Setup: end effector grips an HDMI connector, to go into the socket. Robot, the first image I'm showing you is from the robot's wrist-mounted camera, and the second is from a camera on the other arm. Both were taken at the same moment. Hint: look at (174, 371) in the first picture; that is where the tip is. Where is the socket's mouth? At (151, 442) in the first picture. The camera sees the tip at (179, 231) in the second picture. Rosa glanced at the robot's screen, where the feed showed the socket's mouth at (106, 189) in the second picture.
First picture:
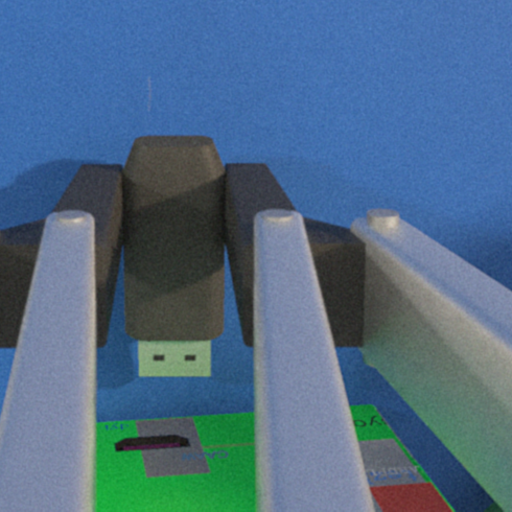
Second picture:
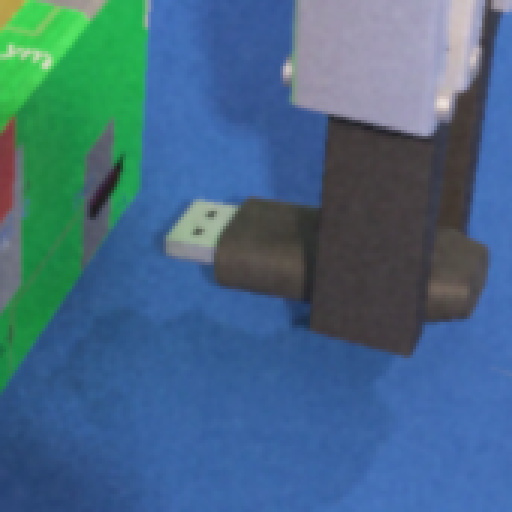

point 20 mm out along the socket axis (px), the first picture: (150, 347)
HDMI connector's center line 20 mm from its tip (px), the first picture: (174, 278)
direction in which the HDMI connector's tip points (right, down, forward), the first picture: [0.01, 0.96, 0.26]
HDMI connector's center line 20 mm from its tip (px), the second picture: (300, 251)
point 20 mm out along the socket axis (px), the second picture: (221, 222)
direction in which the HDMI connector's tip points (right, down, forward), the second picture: [-0.91, -0.10, 0.40]
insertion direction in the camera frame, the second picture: [-0.91, -0.21, 0.35]
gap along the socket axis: 15 mm
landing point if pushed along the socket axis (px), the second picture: (95, 207)
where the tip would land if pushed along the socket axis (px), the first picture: (175, 440)
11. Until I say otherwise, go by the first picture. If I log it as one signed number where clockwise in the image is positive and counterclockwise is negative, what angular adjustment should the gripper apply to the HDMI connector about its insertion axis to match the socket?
-7°
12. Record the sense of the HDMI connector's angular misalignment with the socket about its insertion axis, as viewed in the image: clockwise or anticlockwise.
clockwise
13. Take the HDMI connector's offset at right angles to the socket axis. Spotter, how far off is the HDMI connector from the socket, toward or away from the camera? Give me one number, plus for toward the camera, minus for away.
-1 mm
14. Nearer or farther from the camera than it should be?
farther
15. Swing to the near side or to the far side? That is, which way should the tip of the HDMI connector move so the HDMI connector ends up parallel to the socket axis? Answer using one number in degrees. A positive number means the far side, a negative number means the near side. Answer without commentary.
-7
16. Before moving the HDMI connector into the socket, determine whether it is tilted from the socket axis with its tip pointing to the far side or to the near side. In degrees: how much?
7° to the far side
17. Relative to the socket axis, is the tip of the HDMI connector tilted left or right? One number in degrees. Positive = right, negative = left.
0
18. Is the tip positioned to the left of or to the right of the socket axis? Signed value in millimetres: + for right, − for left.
5
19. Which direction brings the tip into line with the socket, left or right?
left
